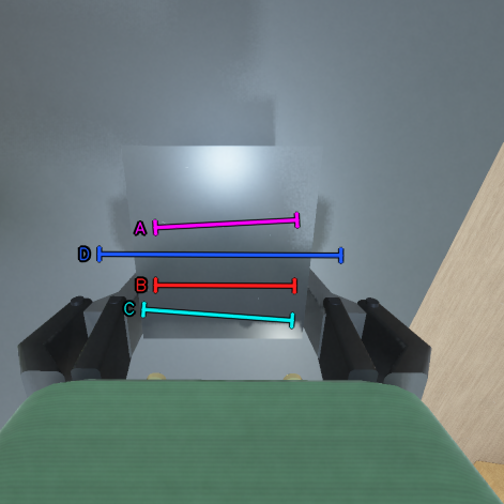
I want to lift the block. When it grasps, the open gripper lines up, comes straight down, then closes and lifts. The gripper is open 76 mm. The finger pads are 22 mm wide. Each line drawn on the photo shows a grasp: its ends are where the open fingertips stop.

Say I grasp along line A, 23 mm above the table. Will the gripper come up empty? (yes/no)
no
